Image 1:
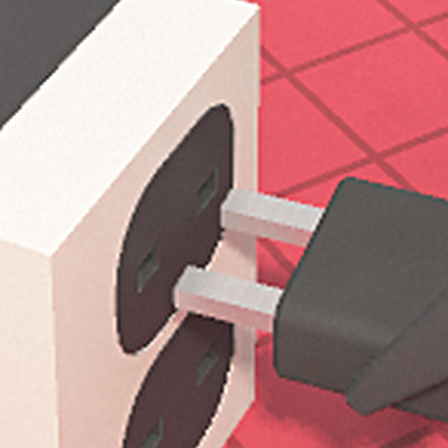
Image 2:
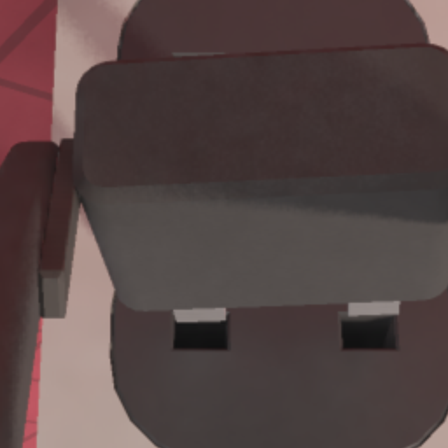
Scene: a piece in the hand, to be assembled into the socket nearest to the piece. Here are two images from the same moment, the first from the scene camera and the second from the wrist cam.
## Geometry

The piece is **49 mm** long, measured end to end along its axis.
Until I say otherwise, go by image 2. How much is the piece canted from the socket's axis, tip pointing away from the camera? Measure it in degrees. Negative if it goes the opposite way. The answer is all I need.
1
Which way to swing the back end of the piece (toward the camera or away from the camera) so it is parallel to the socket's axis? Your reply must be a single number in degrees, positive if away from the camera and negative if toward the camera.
1
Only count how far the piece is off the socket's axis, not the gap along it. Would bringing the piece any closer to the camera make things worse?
No
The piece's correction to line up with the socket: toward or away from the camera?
Toward
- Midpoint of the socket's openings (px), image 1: (178, 228)
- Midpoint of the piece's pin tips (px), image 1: (202, 244)
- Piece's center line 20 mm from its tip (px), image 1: (314, 273)
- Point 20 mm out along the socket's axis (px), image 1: (285, 264)
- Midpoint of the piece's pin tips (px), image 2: (286, 305)
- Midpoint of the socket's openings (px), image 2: (284, 331)
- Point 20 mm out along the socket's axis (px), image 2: (295, 270)
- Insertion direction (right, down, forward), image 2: [0.00, 0.45, 0.89]
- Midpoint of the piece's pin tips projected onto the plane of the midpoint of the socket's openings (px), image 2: (284, 317)
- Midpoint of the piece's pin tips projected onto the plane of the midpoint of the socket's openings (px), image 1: (178, 236)
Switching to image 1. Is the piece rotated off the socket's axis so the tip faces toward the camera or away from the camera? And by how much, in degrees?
Toward, 4 degrees
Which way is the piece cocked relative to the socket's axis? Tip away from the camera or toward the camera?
Toward
